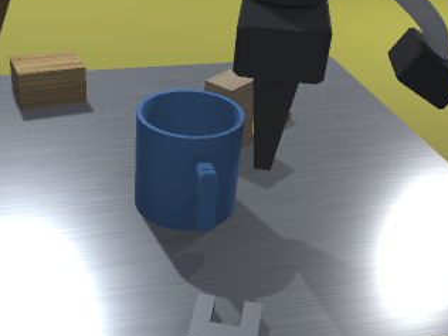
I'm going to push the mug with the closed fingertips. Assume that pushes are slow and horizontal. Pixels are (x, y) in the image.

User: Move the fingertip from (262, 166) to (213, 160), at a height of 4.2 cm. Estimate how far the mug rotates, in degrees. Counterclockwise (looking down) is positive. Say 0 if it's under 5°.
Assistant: 0

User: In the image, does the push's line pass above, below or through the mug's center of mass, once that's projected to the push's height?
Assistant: Through it

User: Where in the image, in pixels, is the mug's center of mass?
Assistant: (188, 169)
